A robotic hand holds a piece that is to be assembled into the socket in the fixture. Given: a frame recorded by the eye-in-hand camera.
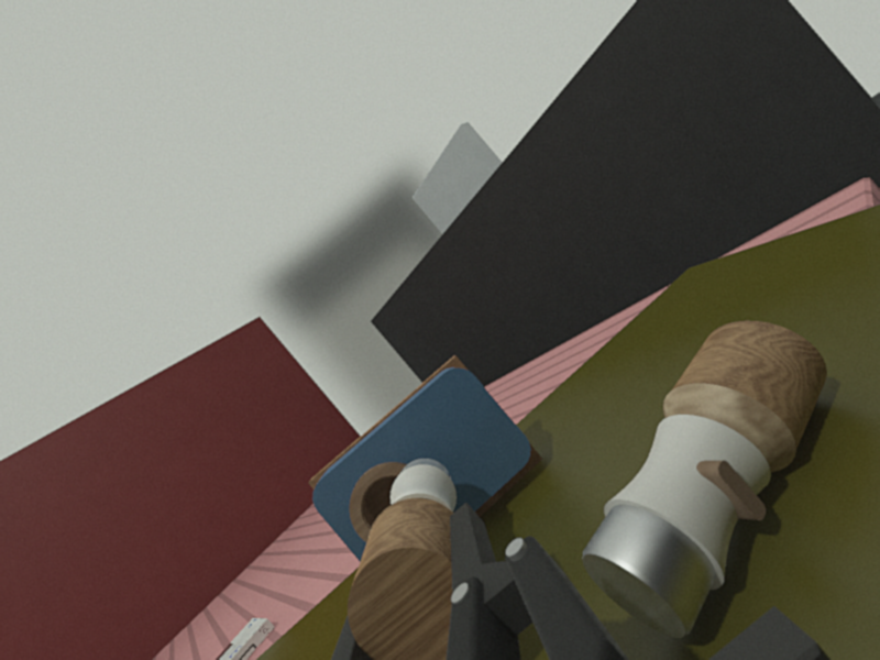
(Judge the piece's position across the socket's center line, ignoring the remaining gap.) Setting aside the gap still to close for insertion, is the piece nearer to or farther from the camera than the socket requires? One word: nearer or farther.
nearer
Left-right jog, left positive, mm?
16.2 mm
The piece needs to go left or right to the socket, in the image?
Left
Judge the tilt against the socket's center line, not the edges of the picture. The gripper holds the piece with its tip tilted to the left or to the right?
The tip is tilted to the right.
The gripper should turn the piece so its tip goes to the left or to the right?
So the tip goes to the left.
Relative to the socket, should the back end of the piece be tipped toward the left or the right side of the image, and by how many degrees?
Toward the right side, 6 degrees
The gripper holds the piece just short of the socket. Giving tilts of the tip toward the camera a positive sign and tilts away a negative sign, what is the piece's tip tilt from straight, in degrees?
+5°
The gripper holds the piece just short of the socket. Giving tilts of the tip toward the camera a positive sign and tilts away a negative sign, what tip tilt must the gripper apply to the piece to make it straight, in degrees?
-5°
